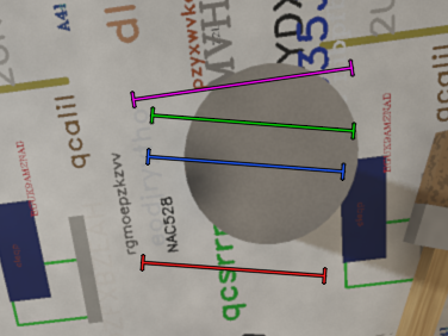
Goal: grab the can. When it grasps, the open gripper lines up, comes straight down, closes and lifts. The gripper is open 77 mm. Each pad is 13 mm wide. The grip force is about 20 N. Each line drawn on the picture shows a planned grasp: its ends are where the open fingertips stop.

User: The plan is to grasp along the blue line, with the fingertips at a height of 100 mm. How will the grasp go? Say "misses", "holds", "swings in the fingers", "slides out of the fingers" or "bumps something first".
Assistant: holds
